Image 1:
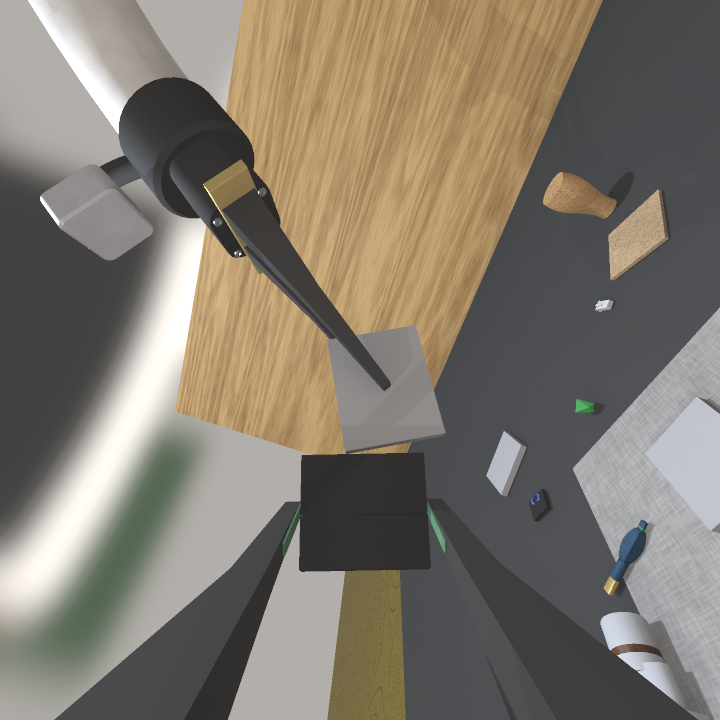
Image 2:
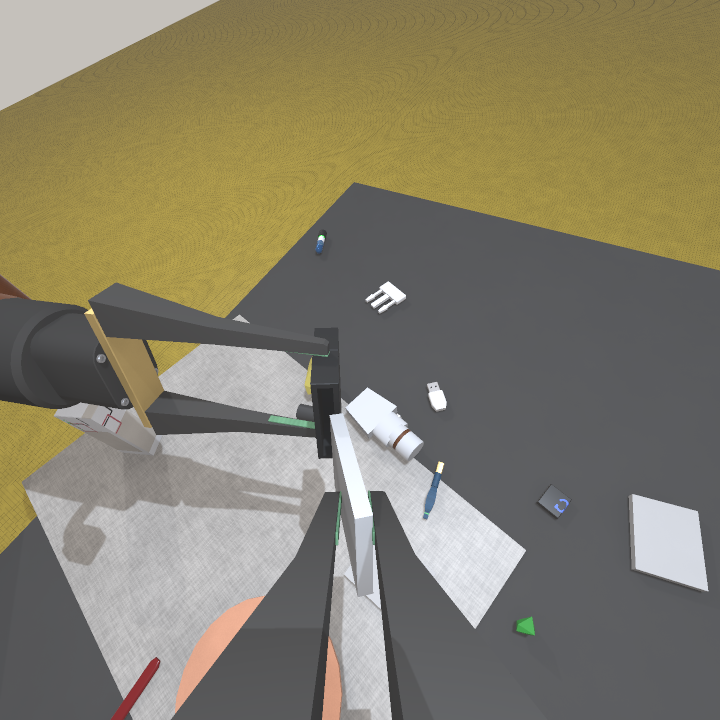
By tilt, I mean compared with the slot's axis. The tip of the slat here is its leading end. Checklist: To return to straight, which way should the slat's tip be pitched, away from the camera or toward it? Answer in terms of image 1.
The tip should be pitched 9° away from the camera.
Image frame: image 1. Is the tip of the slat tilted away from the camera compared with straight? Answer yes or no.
no
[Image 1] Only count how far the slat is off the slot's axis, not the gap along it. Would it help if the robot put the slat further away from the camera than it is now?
No
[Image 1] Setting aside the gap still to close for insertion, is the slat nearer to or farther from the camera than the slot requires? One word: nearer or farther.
farther
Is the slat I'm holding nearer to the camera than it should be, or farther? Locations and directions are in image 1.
It's farther than it should be.
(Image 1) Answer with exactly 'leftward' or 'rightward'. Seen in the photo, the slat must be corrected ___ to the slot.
leftward
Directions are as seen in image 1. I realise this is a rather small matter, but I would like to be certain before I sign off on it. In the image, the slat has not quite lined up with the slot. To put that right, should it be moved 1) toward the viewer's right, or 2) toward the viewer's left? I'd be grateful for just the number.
2
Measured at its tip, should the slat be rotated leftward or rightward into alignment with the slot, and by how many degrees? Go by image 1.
Leftward, 10°
